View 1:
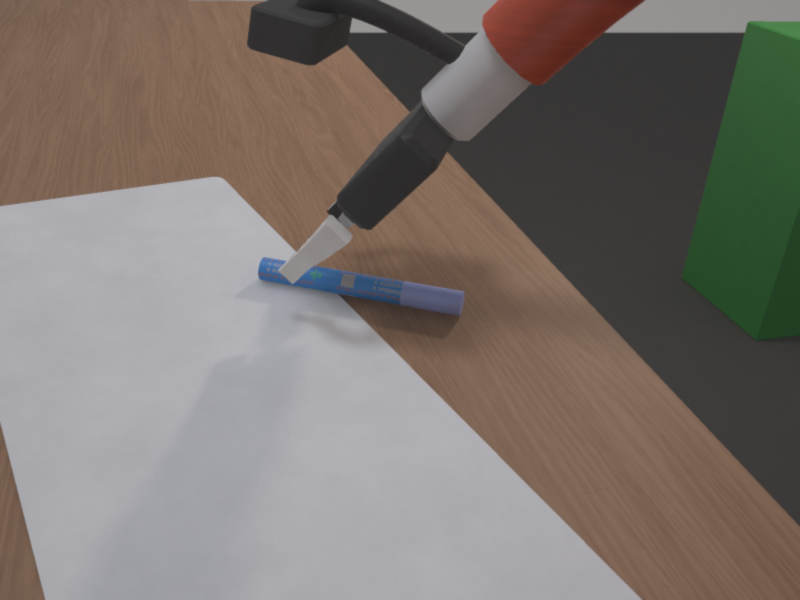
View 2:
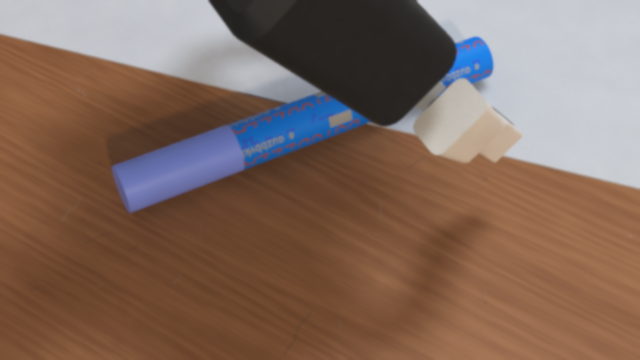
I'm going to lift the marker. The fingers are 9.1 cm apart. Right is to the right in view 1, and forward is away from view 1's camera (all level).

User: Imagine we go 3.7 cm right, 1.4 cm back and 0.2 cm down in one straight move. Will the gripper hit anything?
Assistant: No
